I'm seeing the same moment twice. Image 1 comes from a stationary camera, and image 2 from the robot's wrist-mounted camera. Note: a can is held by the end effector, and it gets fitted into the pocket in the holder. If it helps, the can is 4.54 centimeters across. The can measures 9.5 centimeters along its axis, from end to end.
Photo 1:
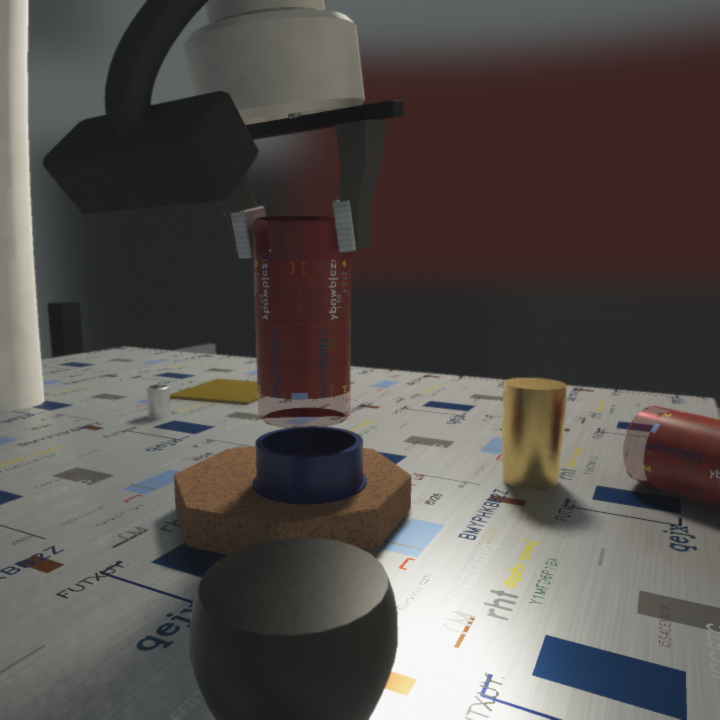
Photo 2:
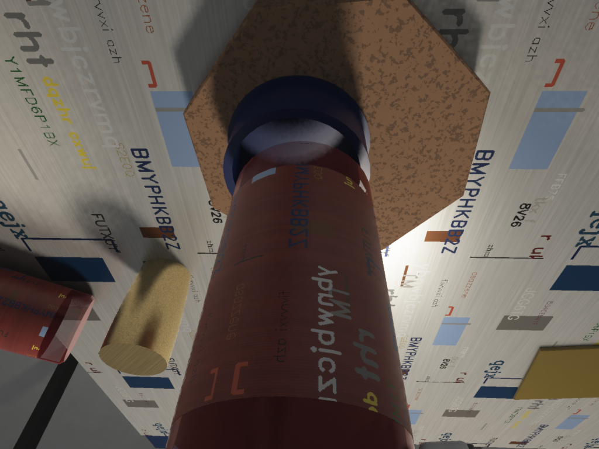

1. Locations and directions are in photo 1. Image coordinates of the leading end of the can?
(304, 417)
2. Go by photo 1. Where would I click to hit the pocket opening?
(309, 440)
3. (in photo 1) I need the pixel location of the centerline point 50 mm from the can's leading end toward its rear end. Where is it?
(303, 316)
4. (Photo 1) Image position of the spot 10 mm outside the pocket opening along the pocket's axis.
(309, 420)
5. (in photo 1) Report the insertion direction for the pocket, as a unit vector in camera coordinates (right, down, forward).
[0.00, 0.98, 0.17]
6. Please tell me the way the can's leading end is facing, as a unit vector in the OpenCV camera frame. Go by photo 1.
[0.00, 0.98, 0.17]
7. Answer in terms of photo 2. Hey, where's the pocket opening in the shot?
(296, 177)
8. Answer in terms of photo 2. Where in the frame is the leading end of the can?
(302, 197)
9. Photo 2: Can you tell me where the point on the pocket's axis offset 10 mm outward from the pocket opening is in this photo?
(295, 194)
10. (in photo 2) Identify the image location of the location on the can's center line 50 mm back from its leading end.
(296, 325)
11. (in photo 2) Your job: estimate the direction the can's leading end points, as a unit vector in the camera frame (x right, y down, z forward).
[0.04, -0.68, 0.73]
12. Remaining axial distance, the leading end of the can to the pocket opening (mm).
11.4 mm
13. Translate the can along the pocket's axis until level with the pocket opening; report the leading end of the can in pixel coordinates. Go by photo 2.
(303, 177)
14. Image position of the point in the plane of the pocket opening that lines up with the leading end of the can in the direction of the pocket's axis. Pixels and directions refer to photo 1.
(305, 439)
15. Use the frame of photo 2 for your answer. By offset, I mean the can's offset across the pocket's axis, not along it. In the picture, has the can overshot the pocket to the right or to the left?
It has overshot to the right.
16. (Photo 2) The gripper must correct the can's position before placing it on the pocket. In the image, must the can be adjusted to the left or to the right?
To the left
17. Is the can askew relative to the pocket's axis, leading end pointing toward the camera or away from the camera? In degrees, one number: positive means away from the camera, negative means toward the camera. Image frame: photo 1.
0
